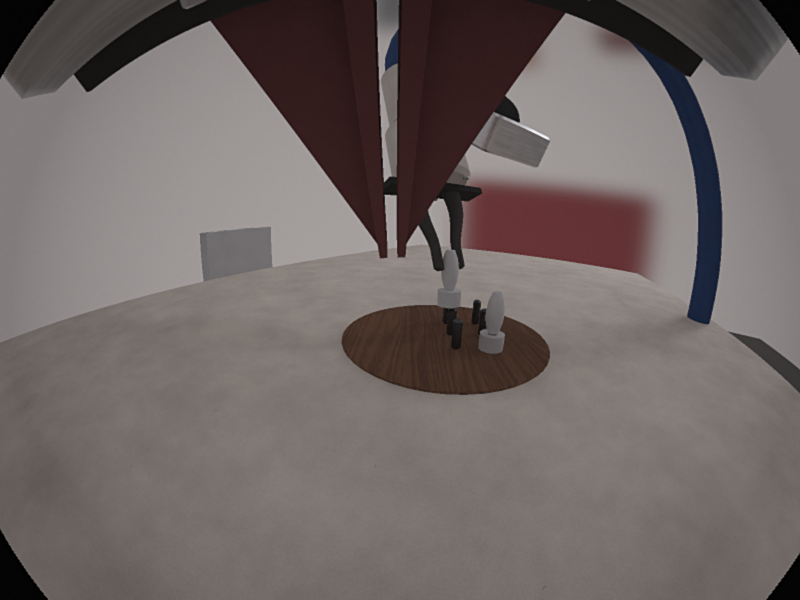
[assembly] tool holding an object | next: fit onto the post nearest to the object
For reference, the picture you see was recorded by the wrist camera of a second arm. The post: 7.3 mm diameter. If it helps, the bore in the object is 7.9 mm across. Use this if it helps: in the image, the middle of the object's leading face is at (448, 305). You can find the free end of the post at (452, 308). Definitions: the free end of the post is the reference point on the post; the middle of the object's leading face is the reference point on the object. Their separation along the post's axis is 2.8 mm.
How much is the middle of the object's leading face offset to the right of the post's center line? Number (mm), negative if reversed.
-3.4

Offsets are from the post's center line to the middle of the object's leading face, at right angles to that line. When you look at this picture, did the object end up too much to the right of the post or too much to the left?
left

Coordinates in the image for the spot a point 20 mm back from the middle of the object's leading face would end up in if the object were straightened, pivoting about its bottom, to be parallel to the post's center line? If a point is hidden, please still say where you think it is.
(450, 280)

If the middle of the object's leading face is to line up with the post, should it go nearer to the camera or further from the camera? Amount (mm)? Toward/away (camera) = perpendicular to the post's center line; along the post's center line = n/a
Can't tell exactly from this view: probably between 7.0 mm nearer and 5.0 mm further. A closer look or another angle would help.

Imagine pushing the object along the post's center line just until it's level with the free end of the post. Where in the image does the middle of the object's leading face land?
(448, 308)
